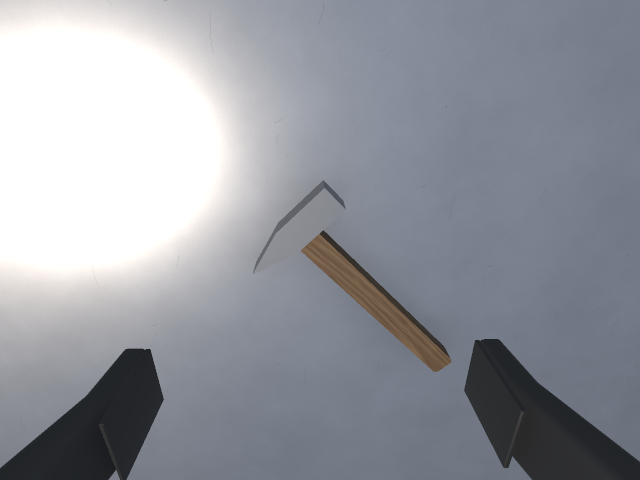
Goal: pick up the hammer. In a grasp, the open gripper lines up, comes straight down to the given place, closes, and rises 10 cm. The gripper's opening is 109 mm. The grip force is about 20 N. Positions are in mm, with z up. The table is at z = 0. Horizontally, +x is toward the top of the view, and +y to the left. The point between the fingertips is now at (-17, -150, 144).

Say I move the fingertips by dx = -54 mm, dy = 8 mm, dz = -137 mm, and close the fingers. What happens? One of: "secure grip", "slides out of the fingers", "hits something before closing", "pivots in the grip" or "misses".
hits something before closing

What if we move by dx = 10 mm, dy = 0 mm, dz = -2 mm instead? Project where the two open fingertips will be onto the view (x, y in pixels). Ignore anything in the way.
(154, 348) and (471, 340)

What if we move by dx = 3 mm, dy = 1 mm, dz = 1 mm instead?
(150, 369) and (467, 361)
